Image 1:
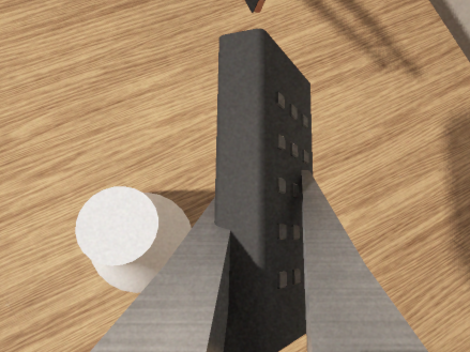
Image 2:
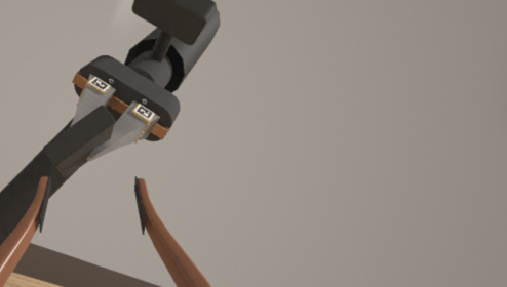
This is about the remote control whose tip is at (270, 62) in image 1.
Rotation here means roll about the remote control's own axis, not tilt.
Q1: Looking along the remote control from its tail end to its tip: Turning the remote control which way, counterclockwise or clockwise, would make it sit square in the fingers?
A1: clockwise
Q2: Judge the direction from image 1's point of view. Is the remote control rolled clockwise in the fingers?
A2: no
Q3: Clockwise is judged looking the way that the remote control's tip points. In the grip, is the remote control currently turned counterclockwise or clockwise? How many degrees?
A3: 20 degrees counterclockwise
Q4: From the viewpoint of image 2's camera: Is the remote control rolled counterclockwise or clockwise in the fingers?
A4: clockwise
